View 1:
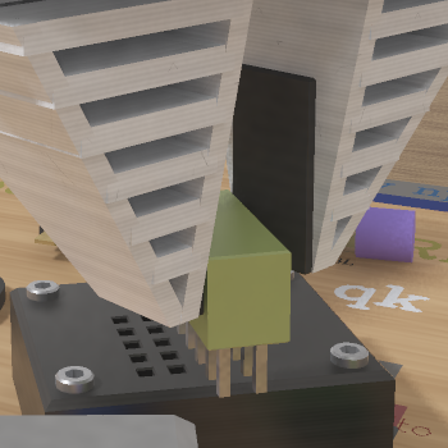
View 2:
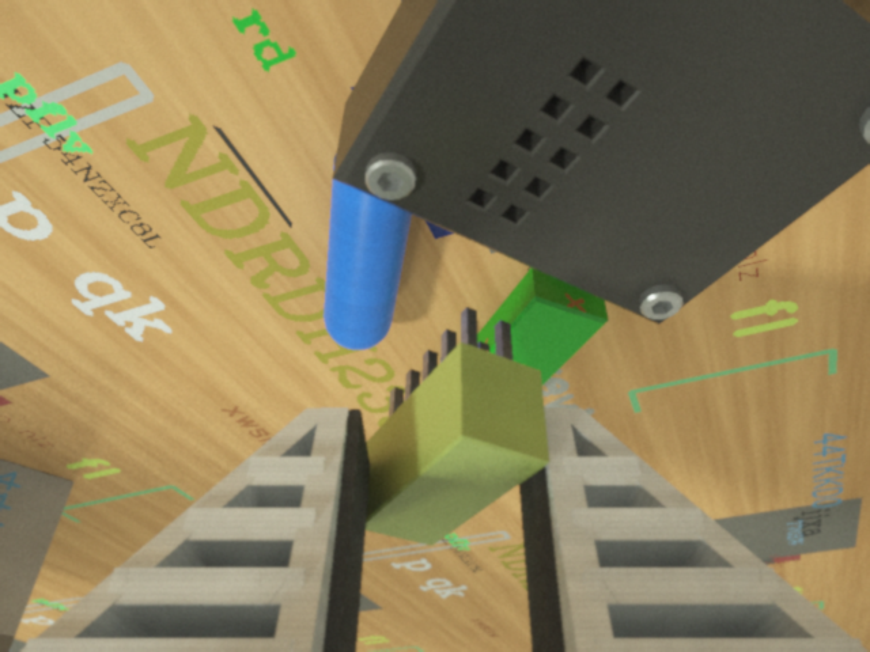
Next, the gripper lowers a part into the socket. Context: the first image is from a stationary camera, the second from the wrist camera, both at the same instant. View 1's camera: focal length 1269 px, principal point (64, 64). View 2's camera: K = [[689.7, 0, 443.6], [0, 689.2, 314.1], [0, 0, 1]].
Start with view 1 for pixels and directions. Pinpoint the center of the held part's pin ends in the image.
(219, 359)

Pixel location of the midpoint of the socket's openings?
(148, 343)

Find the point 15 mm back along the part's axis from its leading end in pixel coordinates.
(219, 259)

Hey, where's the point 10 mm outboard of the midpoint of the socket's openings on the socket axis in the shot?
(147, 286)

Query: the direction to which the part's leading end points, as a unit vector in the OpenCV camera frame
[0.02, 0.98, 0.22]

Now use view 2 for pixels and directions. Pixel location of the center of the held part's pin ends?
(446, 359)

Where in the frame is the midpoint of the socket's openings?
(546, 151)

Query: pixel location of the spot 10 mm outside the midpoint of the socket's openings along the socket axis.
(555, 207)

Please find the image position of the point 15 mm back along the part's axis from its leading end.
(445, 456)

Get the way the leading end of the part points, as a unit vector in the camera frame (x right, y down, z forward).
[0.01, -0.76, 0.65]

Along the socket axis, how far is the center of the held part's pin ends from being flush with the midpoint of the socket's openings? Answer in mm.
10.5 mm

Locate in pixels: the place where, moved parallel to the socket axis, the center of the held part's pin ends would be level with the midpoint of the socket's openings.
(446, 302)

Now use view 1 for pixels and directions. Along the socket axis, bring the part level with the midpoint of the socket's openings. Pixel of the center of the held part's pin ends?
(218, 427)

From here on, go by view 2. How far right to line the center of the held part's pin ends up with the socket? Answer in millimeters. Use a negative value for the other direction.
+14.2

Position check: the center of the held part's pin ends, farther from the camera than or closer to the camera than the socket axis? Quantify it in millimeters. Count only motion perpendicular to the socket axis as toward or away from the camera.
25.8 mm farther

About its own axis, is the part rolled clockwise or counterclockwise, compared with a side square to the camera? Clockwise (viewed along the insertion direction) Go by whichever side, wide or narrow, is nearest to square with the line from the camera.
Clockwise

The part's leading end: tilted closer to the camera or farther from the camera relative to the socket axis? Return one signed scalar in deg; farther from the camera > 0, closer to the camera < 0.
+0.2

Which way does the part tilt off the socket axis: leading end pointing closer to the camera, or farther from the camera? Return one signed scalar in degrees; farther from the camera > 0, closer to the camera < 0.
+0.2

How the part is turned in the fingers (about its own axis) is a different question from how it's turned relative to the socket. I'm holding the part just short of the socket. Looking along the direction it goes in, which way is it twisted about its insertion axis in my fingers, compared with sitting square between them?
Clockwise

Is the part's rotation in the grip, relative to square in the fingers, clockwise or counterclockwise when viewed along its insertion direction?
Clockwise

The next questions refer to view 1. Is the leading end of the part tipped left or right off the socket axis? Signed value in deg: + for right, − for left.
+0.4

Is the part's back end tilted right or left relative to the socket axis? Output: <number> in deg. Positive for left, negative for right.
+0.4
